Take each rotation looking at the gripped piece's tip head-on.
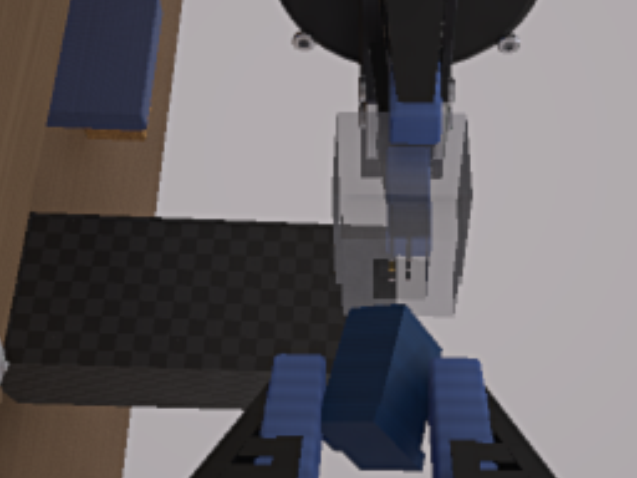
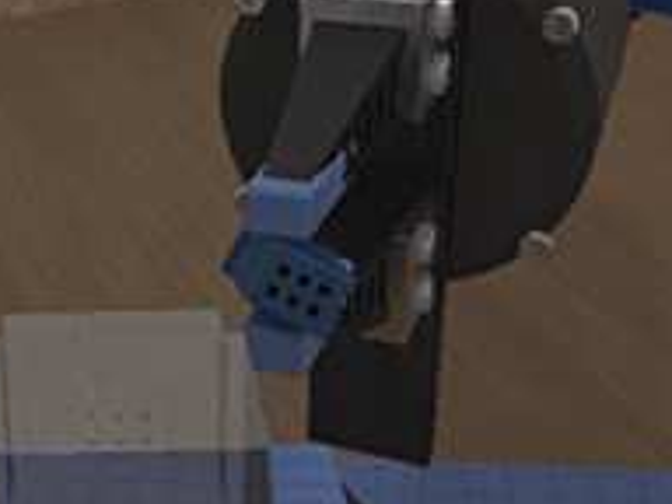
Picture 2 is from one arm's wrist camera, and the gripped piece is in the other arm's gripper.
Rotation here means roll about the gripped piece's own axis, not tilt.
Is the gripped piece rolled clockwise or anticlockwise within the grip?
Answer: Clockwise
